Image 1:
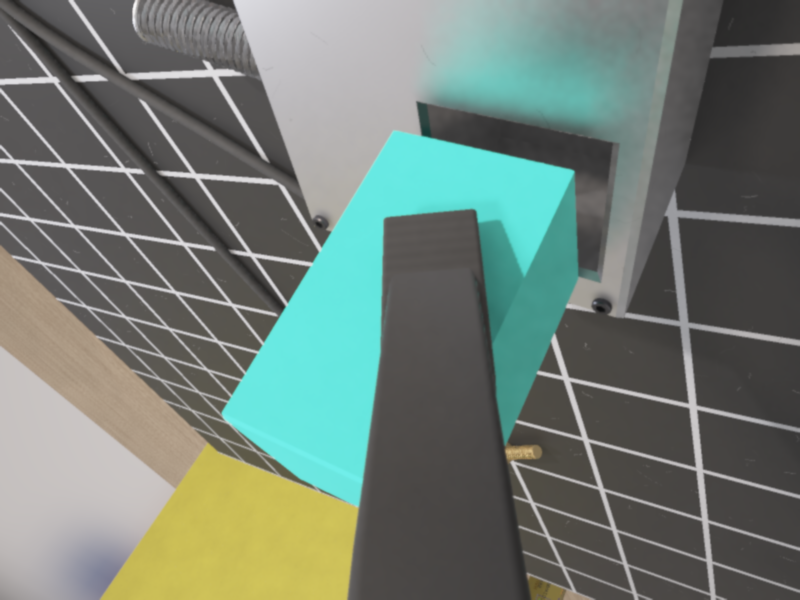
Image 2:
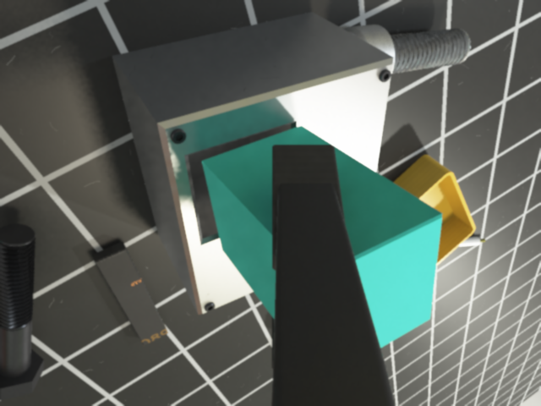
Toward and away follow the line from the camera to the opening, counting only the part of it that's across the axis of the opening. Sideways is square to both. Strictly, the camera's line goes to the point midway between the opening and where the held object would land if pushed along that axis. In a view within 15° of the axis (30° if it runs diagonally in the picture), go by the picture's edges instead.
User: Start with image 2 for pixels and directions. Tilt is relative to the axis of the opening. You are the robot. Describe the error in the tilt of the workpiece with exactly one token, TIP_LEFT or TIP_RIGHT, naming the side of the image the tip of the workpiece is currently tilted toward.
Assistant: TIP_LEFT

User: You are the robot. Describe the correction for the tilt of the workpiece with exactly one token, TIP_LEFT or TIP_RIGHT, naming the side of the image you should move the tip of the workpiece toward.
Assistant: TIP_RIGHT

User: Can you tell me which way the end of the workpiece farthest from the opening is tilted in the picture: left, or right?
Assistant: Right

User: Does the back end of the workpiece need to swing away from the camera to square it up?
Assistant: Yes

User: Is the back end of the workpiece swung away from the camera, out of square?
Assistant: No

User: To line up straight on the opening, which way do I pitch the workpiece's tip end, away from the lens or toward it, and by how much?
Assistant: Toward the lens, 7°

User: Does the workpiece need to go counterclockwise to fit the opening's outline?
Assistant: No

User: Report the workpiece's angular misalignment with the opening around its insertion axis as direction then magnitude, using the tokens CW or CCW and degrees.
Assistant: CCW 2

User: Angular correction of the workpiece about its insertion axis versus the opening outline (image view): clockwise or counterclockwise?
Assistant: clockwise

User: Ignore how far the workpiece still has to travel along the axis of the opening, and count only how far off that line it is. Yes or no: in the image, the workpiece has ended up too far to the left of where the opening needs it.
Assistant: No

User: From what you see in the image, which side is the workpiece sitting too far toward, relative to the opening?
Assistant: The right
